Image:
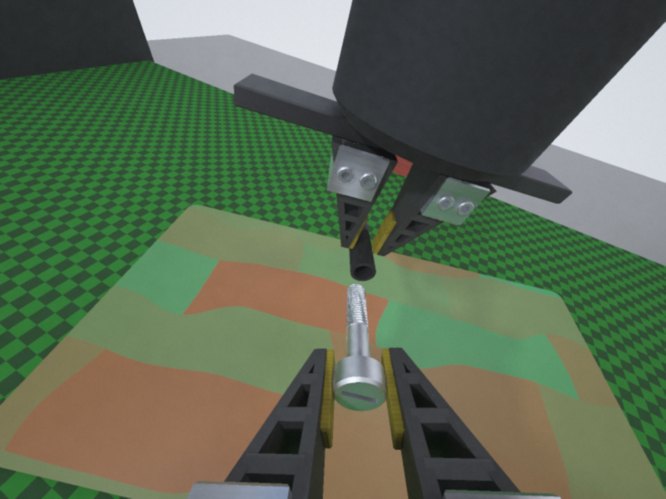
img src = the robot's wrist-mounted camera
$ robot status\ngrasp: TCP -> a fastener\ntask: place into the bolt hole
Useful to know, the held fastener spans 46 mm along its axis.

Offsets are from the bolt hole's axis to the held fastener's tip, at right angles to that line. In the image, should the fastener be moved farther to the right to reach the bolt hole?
Yes

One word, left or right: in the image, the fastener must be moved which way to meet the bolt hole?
right

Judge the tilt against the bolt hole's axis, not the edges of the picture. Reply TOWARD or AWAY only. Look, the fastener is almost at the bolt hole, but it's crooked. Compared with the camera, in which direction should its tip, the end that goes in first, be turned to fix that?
TOWARD
